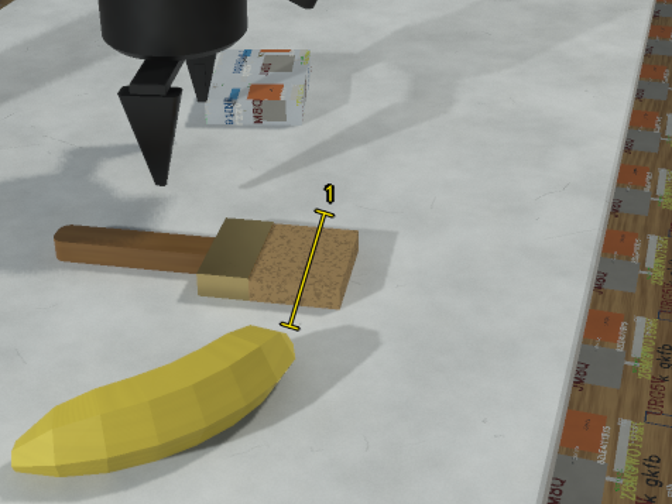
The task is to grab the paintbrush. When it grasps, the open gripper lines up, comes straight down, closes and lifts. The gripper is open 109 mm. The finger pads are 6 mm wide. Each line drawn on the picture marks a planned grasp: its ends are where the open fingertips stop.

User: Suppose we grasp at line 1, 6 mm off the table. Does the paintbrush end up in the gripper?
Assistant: Yes.
